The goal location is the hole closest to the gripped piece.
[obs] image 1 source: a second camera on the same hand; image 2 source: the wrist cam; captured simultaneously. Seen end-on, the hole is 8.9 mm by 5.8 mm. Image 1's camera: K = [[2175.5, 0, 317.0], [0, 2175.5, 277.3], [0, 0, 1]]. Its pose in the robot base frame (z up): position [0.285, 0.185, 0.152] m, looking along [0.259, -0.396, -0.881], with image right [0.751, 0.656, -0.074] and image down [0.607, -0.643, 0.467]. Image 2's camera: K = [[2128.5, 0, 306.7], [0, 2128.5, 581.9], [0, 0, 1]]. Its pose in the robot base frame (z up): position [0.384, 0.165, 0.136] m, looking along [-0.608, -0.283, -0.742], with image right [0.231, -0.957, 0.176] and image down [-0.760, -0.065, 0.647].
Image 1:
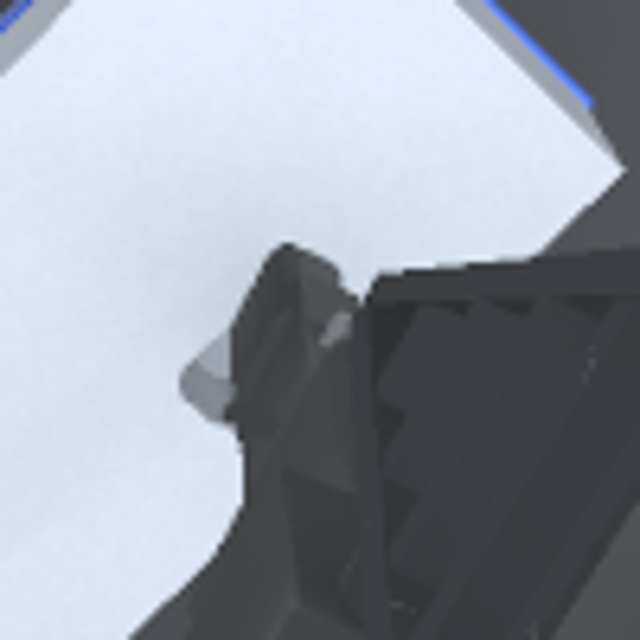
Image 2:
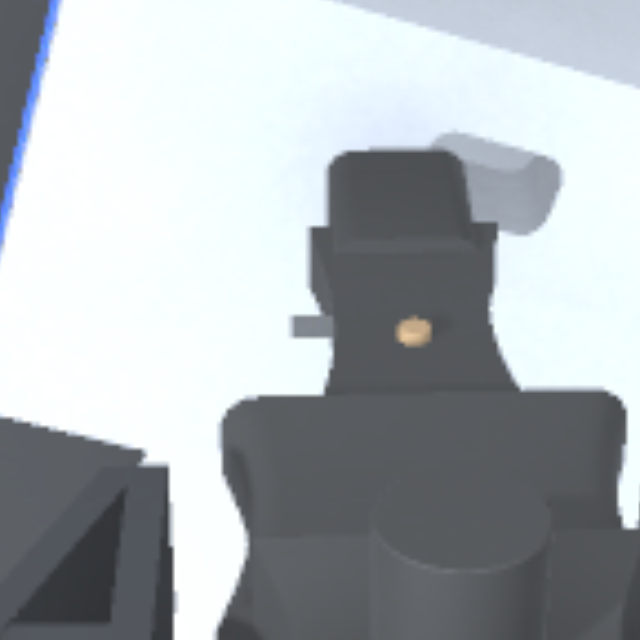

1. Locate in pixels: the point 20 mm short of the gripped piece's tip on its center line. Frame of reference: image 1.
[299, 430]
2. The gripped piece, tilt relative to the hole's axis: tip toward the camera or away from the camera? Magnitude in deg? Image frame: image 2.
Away, 0.7°
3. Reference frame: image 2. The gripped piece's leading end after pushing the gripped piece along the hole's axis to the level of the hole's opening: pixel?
[394, 180]
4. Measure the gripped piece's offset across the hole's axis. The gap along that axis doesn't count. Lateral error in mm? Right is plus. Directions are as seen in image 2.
-6 mm
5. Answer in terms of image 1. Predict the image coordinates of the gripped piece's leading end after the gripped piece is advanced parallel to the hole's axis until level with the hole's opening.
[284, 299]
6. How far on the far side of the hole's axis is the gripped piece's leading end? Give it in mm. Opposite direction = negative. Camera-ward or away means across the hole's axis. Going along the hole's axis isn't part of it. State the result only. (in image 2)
-1
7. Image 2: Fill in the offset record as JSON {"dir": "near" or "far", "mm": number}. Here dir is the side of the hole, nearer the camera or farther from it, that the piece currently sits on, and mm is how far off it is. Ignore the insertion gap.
{"dir": "near", "mm": 1}
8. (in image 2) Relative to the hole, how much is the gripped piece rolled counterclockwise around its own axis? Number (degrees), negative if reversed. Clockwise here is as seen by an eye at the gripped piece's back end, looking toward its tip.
17.8
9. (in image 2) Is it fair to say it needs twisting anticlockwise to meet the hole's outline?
No
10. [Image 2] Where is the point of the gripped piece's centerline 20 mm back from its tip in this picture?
[413, 353]
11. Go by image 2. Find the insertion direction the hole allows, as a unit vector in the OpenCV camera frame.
[-0.01, -0.62, 0.79]
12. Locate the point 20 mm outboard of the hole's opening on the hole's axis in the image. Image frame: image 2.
[514, 353]
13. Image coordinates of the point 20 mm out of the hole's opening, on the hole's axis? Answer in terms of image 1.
[247, 496]
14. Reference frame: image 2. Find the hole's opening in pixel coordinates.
[488, 184]
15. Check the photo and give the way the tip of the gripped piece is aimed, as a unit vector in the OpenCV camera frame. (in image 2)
[-0.02, -0.61, 0.79]
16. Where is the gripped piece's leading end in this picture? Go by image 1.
[285, 303]
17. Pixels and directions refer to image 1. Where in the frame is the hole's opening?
[241, 368]
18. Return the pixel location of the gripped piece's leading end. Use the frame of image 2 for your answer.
[395, 187]
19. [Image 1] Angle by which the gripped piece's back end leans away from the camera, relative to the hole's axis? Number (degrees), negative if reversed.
0.9
